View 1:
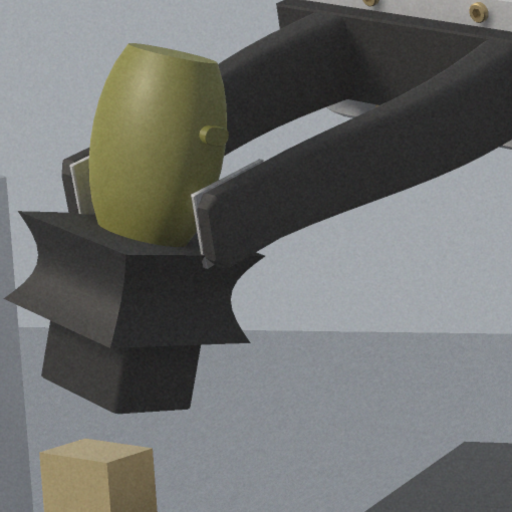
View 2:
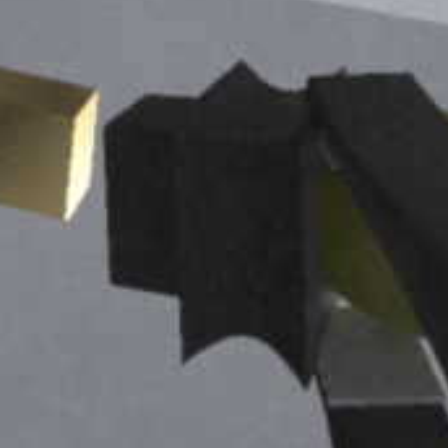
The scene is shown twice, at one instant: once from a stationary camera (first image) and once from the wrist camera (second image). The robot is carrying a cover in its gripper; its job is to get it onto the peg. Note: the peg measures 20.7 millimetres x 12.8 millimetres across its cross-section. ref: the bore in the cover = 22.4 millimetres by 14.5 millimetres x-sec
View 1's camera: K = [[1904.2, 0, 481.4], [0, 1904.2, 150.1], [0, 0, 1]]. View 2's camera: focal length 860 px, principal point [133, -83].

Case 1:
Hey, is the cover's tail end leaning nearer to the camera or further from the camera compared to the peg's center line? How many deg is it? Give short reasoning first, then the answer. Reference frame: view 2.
If it were straight, the cover would be seen about 80° from end-on
It's seen about 67° from end-on
Its tail end leans 80 - 67 = 13° nearer to the camera, so its leading end points further from the camera
Answer: 13° nearer
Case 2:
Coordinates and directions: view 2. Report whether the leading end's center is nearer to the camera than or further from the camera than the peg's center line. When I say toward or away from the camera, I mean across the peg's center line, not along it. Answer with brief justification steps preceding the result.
View 2: leading end at [129, 184], peg at [82, 153]
View 1: leading end at [115, 392], peg at [95, 450]
Let g be the gap along the axis, d the offset away from view 2's camera, and s the offset downward in view 2
s ≈ 3.3 mm
In view 2 it looks 9.3 mm out along the axis: 0.97 g + 0.23 d = 9.3
In view 1 it looks 4.9 mm across the axis (right is positive): -0.99 d - 0.17 s = 4.9
Solving: g = 10.9 mm, d = -5.5 mm
Answer: nearer
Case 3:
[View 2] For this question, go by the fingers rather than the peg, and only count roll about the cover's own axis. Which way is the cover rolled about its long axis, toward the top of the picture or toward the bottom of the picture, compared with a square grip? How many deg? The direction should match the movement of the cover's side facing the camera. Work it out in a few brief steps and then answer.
Across its leading end, its midline runs from [126, 107] to [132, 261]
Square in the fingers, that would run from [122, 110] to [136, 256]
So it's rolled about 6° toward the top of the picture
Answer: 6° up
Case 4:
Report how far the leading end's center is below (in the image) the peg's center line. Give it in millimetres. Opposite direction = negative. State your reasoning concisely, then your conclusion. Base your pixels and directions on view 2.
Leading end at [129, 184], peg at [82, 153]
Gap along the axis ≈ 10.9 mm
Pushed straight on, it lands at [71, 170]
Its miss has a component of 18.9 px toward the bottom of the picture
Scale that way ≈ 5.71 px/mm
Offset = 18.9 / 5.71 = 3.3 mm
Answer: 3.3
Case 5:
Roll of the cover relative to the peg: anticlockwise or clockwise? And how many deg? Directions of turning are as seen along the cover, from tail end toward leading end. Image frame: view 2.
7° clockwise
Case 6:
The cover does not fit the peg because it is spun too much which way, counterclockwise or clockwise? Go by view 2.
clockwise
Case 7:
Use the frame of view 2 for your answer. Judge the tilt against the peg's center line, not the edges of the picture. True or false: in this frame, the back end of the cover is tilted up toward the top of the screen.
True
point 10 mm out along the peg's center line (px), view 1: [92, 403]
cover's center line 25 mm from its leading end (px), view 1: [134, 278]
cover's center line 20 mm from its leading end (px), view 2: [239, 199]
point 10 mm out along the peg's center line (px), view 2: [134, 166]
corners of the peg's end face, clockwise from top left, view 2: [98, 88], [88, 185], [66, 221], [76, 118]
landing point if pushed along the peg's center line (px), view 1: [119, 443]
